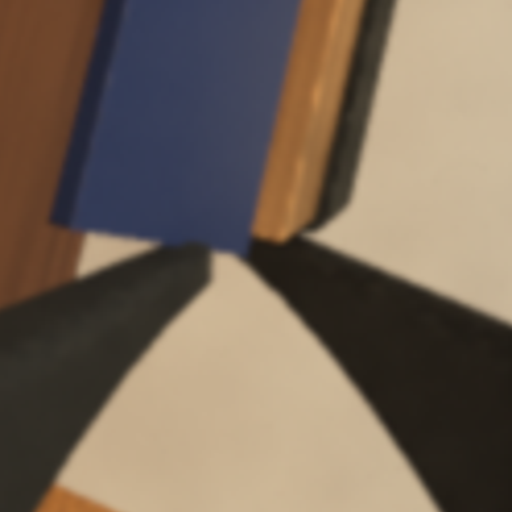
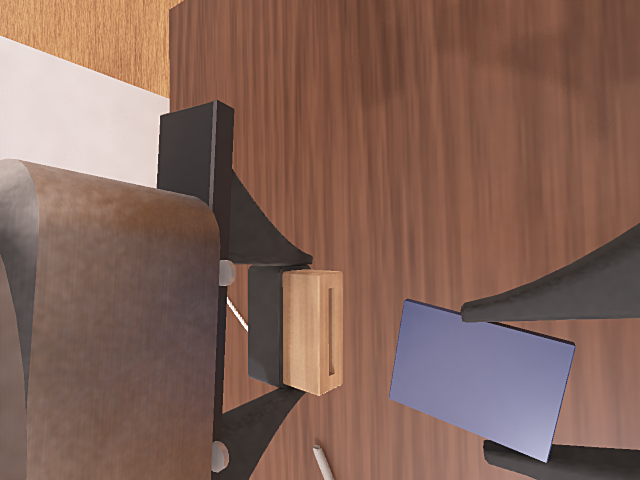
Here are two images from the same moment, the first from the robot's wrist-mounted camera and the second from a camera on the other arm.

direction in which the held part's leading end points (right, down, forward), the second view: [-0.86, -0.18, 0.48]

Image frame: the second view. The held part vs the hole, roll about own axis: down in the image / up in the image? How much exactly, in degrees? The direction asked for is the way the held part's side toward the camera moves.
down, 5°

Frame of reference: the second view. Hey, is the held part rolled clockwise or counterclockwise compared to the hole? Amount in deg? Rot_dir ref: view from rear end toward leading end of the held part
counterclockwise, 5°
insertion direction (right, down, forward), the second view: [-0.77, 0.01, 0.64]

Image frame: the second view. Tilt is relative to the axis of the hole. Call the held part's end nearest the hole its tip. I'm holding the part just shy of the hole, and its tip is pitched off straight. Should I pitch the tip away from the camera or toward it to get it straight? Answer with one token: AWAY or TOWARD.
AWAY

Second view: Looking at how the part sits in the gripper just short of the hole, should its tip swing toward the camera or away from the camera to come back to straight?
Its tip should swing 13° away from the camera.
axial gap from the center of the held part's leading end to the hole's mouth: 23.8 mm
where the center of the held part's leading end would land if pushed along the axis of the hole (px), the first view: [323, 91]

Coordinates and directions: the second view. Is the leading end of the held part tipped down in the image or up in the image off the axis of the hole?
up

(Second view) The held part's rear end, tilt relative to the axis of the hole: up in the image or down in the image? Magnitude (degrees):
down, 7°
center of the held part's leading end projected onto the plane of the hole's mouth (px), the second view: [317, 332]
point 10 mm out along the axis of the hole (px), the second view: [361, 337]

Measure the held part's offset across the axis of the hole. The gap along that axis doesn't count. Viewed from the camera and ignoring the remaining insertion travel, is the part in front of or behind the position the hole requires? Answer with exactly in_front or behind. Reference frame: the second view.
in_front

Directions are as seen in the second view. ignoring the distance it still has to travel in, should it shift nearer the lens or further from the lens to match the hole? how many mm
further from the lens, 6.1 mm
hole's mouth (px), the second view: [331, 331]
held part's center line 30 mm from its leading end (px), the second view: [548, 399]

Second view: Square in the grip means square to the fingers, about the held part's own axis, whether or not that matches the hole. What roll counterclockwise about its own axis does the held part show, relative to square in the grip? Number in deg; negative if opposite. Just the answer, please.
-5
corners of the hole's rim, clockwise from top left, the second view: [328, 288], [334, 287], [334, 373], [328, 376]
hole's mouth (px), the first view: [268, 68]
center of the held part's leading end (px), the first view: [266, 114]
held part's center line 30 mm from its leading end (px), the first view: [115, 55]
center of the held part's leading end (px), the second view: [397, 348]

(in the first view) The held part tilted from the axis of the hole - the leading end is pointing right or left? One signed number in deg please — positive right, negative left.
7

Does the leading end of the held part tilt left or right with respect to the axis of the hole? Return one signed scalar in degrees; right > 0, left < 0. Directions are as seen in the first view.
7
